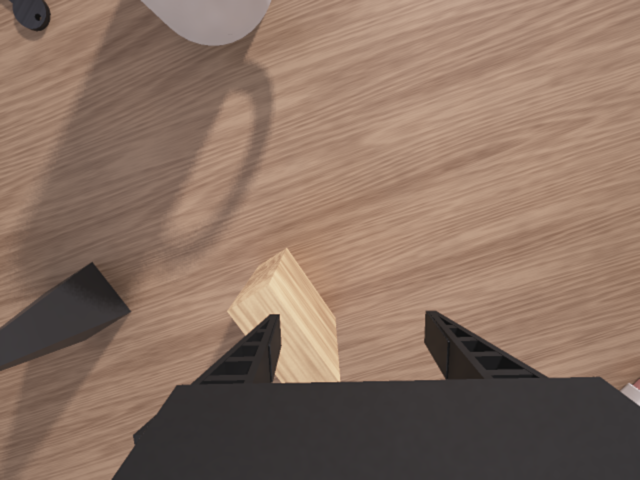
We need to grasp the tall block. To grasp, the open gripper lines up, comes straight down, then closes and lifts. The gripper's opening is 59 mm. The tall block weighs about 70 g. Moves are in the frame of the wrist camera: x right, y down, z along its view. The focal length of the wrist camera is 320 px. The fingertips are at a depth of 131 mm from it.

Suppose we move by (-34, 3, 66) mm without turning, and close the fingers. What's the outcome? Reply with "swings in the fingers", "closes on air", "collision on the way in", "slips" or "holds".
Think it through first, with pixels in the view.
Open fingertips: (238, 304) and (333, 302)
Their height above the table: 34 mm
Way in: clear.
The fingers overlap it by 41 mm from their tips.
Width at the pads: 37 mm
Once gripped, the pads press on it about 5° from head-on.
Weight: about 70 g
Center of mass: (292, 315), 7 mm horizontally from the middle of where it's gripped
The pads can hold that.
Answer: holds
